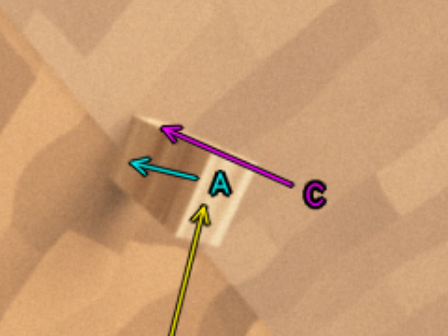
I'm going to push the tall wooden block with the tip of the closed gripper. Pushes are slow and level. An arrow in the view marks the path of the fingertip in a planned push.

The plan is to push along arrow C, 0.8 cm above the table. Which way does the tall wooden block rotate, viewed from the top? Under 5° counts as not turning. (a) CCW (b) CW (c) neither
a
